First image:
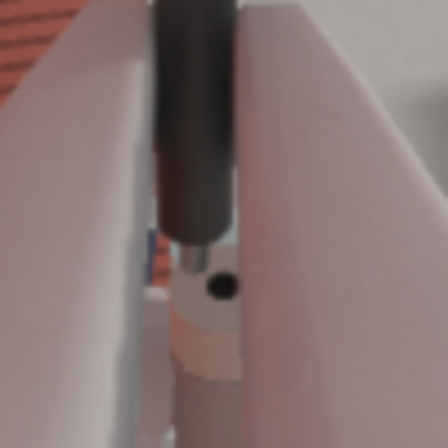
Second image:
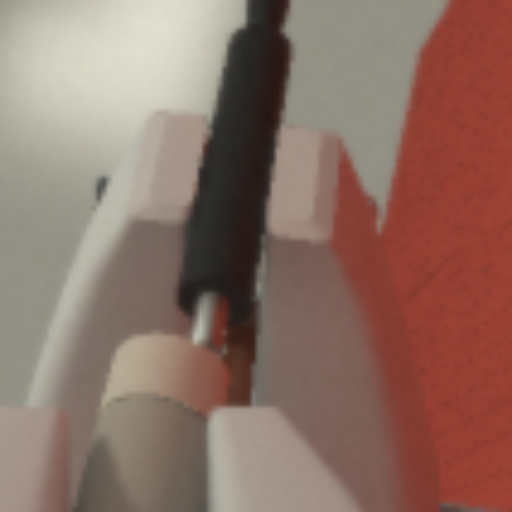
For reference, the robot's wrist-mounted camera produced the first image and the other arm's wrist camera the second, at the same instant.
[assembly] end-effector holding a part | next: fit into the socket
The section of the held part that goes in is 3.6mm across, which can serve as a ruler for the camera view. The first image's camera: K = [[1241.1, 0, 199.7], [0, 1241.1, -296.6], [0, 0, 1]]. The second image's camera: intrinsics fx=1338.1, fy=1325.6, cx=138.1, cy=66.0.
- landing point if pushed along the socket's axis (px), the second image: [201, 367]
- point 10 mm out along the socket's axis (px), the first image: [222, 215]
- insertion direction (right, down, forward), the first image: [0.02, 0.93, 0.37]
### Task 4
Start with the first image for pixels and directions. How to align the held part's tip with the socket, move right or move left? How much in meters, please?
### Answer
right, 0.0031 m
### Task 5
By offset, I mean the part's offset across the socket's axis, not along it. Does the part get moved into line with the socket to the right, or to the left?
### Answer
right
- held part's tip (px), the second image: [205, 351]
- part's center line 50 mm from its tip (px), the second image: [261, 39]
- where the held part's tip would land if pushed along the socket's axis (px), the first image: [194, 276]
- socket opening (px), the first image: [223, 285]
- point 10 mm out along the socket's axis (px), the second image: [188, 294]
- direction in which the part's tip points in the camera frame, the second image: [-0.18, 0.67, -0.72]
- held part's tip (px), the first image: [194, 262]
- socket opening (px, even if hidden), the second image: [171, 369]
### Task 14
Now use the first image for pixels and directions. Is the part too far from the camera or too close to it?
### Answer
Too far from the camera, by 1.3 mm.
